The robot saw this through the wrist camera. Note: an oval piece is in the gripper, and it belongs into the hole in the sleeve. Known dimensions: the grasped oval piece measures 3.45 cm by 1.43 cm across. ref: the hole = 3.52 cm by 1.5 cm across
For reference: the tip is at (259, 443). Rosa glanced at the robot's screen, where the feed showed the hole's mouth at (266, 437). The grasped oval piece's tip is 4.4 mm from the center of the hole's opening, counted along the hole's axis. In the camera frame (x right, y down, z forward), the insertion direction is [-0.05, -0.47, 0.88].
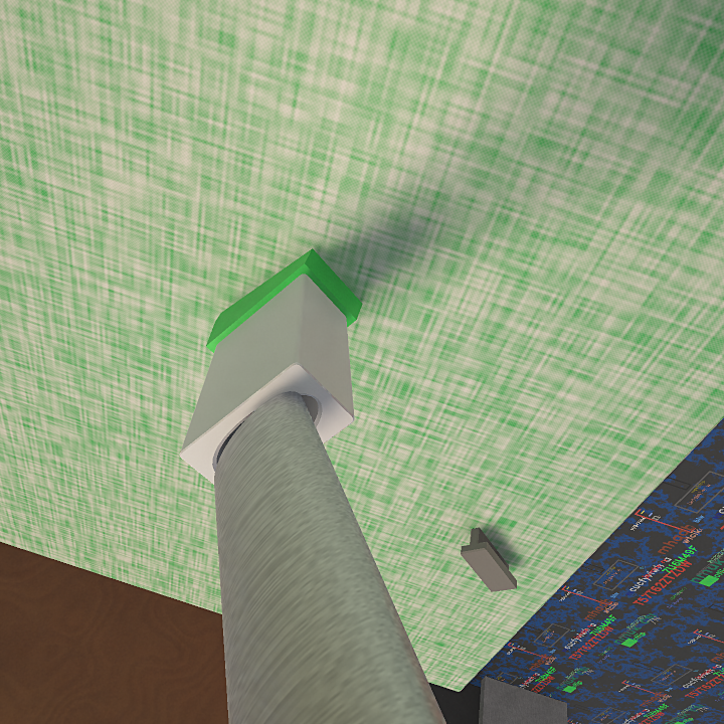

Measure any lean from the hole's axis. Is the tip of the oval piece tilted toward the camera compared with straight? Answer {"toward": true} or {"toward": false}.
{"toward": false}
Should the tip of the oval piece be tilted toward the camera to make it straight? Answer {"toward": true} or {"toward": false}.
{"toward": true}
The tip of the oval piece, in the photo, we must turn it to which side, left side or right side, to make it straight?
right
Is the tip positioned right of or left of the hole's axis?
Left
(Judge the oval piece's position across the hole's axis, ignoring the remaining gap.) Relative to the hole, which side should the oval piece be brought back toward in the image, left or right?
Right
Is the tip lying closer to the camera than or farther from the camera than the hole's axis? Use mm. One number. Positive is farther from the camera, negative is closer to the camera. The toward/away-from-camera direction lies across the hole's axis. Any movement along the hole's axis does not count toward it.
-0.9
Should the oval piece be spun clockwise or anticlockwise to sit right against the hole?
clockwise
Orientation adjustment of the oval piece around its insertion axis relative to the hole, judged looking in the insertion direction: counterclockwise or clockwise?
clockwise
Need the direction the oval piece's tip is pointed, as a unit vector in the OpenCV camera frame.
[-0.25, -0.31, 0.92]
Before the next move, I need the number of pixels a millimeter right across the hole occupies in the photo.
3.7
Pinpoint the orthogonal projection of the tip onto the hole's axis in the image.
(264, 447)
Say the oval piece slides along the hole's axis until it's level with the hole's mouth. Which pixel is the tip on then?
(260, 434)
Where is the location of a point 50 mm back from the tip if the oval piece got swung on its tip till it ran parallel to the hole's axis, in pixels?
(235, 595)
